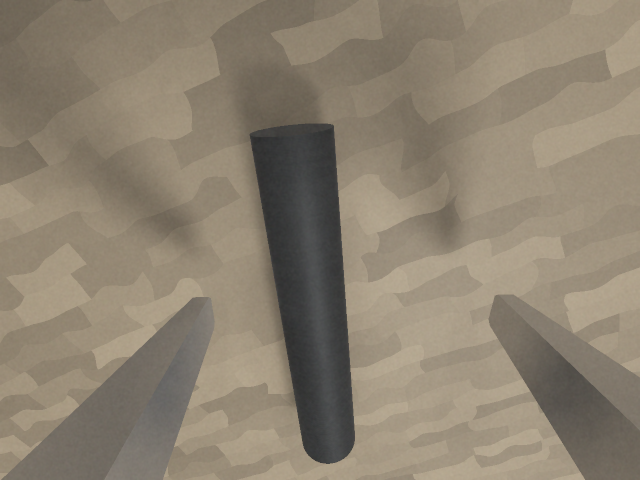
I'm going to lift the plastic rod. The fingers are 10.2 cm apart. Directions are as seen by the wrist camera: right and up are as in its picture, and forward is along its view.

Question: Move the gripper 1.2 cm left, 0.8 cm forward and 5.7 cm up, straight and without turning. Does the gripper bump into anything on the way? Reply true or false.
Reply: true
